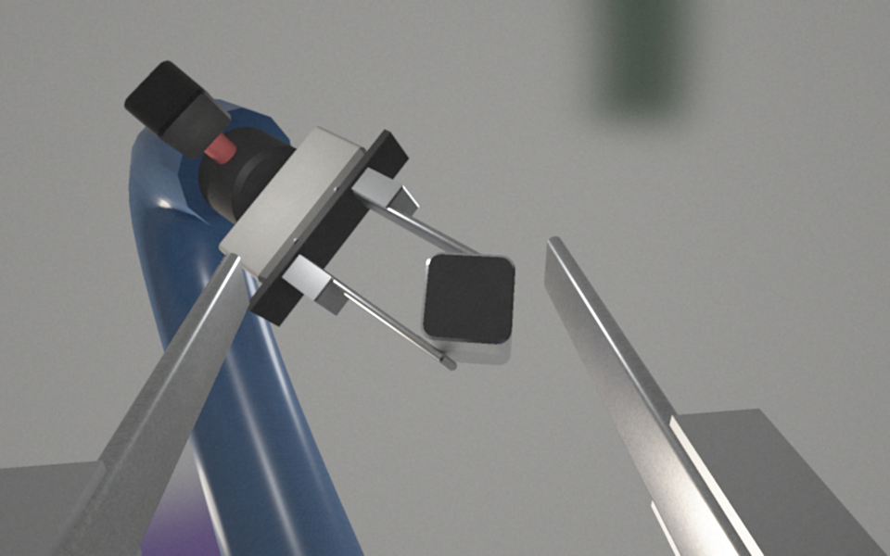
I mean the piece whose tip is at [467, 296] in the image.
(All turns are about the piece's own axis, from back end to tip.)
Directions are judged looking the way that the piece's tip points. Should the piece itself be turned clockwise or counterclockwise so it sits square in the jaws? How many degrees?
Counterclockwise, 31°
